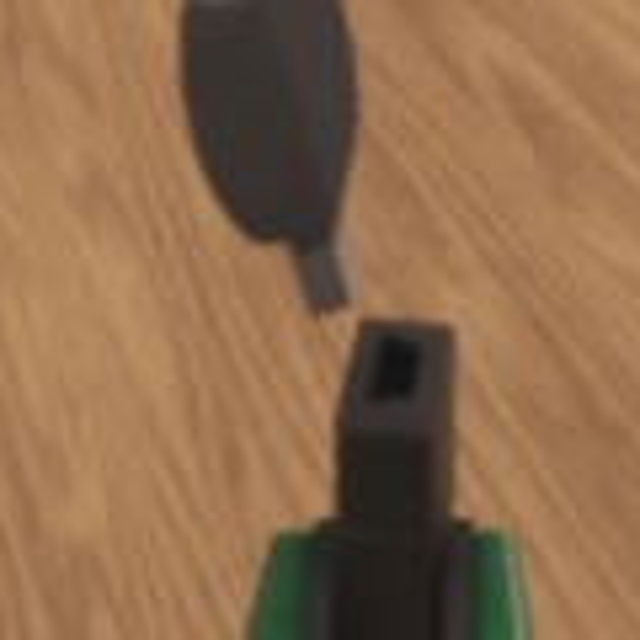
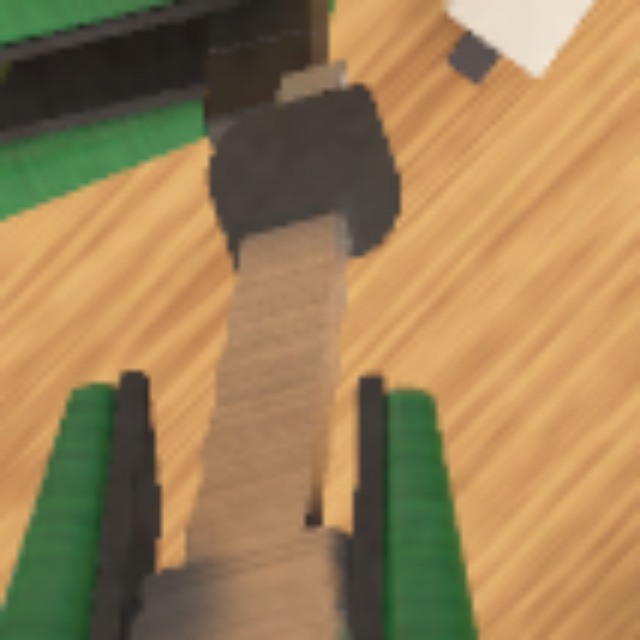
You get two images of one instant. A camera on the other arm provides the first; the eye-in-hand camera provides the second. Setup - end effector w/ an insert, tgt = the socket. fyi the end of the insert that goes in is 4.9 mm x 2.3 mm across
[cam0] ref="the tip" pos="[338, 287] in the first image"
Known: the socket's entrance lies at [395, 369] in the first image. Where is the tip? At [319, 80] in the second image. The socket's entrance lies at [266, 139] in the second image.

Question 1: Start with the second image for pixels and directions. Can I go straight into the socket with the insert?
Not yet. Swing the insert's rear end 4° to the right and 12° further from the camera, pivoting on its tip. Roll it 2° clockwise, as seen from its rear end. Shift the insert 4 mm to the left and 5 mm further from the camera. Then guide it straight in.
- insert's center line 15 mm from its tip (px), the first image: [270, 70]
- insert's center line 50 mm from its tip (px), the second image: [254, 537]
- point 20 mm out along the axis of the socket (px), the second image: [260, 346]
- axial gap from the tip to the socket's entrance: 0 mm
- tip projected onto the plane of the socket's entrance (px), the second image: [319, 77]
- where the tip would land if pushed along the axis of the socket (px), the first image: [338, 293]
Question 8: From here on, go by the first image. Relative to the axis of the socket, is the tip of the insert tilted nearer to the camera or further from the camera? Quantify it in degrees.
nearer, 2°
